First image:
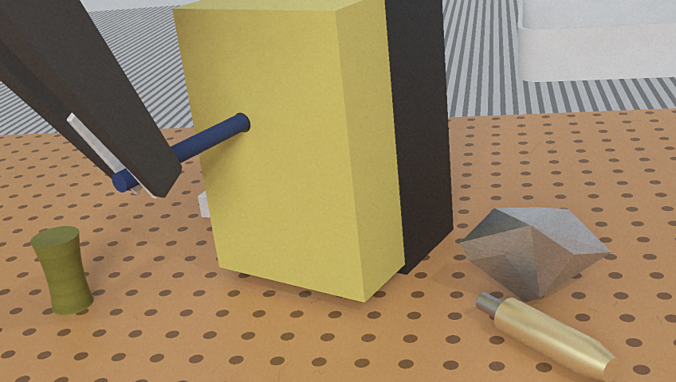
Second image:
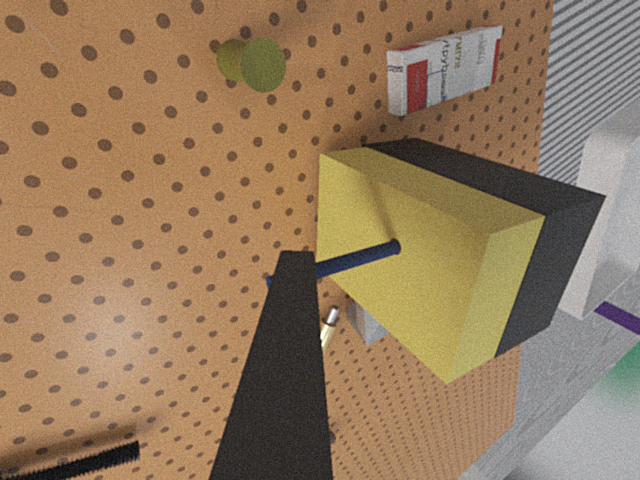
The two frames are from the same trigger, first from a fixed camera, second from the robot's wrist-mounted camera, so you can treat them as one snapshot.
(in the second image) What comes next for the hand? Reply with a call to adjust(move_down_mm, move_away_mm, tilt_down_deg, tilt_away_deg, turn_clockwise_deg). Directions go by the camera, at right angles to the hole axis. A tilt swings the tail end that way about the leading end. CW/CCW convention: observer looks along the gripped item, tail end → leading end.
adjust(-0.2, 0.2, 0, 0, 0)
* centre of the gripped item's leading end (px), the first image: (241, 121)
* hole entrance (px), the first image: (242, 122)
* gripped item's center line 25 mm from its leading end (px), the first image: (187, 149)
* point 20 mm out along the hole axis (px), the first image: (199, 144)
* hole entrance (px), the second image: (395, 246)
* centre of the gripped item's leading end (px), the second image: (395, 247)
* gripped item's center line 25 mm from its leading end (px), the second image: (339, 263)
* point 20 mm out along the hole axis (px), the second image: (351, 259)
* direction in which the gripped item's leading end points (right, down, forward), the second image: [0.85, -0.23, 0.47]
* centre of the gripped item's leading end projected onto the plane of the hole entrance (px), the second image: (395, 246)
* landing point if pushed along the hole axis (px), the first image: (242, 121)
